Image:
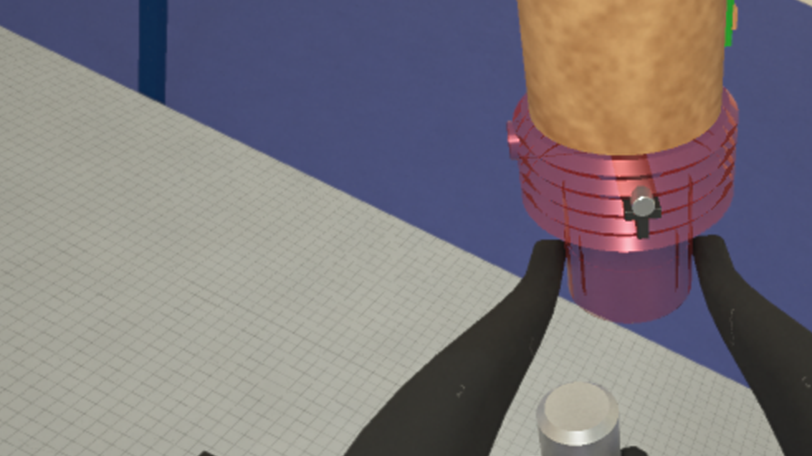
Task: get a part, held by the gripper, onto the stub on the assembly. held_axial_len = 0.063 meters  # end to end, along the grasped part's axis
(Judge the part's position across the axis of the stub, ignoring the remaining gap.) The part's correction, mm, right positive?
-12 mm
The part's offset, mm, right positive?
12 mm
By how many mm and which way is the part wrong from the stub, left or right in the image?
12 mm right
